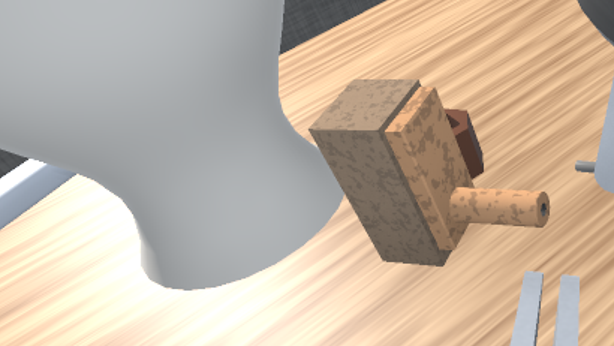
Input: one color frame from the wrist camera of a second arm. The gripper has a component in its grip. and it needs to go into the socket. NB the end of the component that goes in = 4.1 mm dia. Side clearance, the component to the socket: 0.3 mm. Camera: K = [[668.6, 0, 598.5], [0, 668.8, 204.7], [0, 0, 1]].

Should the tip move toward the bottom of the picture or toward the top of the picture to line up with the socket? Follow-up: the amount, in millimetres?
Down, 16.0 mm

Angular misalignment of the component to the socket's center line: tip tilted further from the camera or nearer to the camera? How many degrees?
Can't tell exactly from this view: probably between 18° nearer and 13° further. I'd look again from closer, or from another side.

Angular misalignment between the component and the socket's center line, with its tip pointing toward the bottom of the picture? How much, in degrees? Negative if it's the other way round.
-3

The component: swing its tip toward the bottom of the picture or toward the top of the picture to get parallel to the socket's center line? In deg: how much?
Down, 3°

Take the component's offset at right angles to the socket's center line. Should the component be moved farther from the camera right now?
No

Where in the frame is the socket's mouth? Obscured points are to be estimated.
(543, 209)

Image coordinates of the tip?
(577, 165)

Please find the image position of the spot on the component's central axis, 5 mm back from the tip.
(589, 167)

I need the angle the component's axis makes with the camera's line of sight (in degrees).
66°

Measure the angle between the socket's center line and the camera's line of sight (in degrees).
68°

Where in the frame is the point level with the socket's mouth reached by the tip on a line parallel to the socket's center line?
(569, 165)

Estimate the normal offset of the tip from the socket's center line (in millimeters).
28.1 mm
